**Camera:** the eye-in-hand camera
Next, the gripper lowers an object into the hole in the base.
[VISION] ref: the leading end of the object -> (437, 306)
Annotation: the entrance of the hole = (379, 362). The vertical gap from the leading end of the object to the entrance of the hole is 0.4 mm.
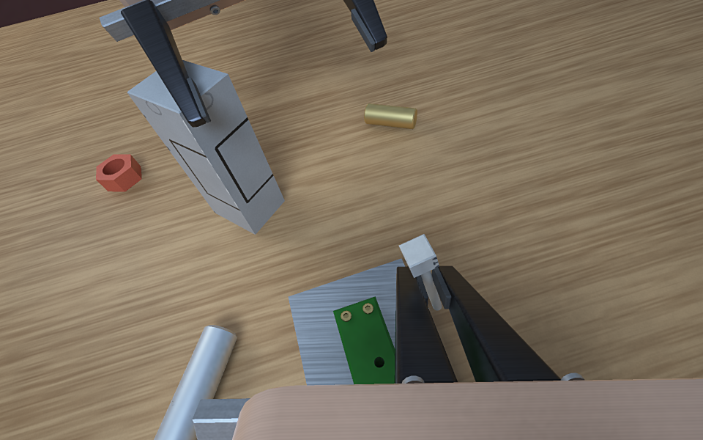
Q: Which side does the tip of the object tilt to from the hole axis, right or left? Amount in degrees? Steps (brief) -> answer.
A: Tip at (437, 306)
50 mm back along its center line: (419, 257)
If it were straight, that would be at (446, 252)
The difference has a component of 26.6 px left
At about 2.91 px/mm, that's 26.6 / 2.91 = 9.1 mm
Its top leans asin(9.1 / 50) = 10° that way, so its tip points right
Answer: 10 deg right
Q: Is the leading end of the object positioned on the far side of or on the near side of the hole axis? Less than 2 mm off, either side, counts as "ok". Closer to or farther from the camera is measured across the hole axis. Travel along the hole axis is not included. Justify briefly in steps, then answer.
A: Tip at (437, 306), hole at (379, 362)
Gap along the axis ≈ 0.4 mm
Pushed straight in, it lands at (437, 306)
Its miss has a component of 58.3 px to the far side
Scale that way ≈ 2.25 px/mm
Offset = 58.3 / 2.25 = 25.9 mm
Answer: Far side
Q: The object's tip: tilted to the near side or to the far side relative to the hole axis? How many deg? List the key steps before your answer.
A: If it were straight, the object would be seen about 22° from end-on
It's seen about 20° from end-on
Its top leans 22 - 20 = 2° to the near side, so its tip points to the far side
Answer: 2 deg to the far side
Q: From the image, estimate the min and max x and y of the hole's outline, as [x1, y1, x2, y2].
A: [374, 356, 384, 367]
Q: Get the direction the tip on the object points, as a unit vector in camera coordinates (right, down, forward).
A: [0.31, 0.54, 0.78]
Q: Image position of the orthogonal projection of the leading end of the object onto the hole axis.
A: (379, 362)
